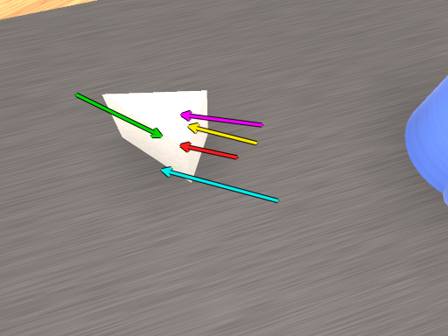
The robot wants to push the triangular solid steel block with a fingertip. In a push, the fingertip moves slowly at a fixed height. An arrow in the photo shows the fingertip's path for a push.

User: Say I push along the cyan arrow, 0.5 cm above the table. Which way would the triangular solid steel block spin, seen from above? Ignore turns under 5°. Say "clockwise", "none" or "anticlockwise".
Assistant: clockwise
